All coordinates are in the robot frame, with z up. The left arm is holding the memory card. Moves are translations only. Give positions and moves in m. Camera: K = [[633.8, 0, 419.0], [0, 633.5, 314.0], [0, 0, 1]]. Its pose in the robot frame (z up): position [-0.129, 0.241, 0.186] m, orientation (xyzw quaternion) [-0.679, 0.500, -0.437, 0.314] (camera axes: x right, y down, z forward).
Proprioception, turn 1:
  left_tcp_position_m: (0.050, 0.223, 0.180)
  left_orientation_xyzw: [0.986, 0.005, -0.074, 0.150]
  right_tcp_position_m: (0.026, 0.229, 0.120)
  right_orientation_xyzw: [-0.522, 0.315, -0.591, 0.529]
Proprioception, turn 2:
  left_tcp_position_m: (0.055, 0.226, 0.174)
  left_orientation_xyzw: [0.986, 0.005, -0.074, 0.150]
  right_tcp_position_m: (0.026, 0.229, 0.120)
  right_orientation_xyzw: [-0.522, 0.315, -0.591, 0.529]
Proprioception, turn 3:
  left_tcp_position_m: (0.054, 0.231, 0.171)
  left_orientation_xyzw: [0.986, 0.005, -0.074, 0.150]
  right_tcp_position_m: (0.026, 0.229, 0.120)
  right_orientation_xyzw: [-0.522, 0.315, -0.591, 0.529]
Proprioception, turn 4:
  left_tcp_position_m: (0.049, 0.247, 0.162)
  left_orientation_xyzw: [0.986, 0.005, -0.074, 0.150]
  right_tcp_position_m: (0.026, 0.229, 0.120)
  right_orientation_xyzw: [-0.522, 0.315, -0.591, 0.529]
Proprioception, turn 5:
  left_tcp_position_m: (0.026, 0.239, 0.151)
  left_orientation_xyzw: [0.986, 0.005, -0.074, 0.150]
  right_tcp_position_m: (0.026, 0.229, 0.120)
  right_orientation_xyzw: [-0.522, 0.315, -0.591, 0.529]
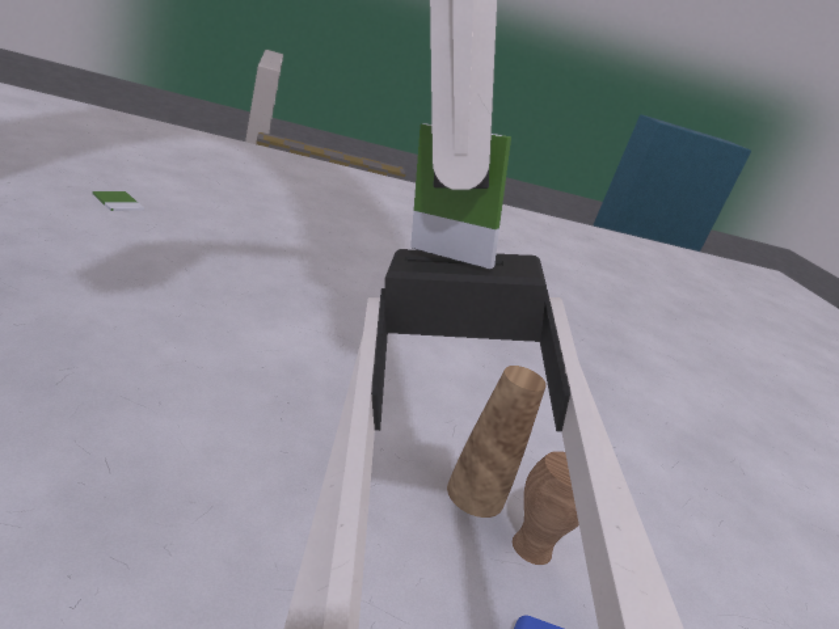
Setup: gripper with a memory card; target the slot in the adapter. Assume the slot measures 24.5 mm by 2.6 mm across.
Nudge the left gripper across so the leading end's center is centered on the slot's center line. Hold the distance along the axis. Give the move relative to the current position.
(0.002, -0.001, 0.000)
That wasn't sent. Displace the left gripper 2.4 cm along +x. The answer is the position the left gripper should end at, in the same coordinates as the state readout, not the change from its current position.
(0.050, 0.239, 0.151)
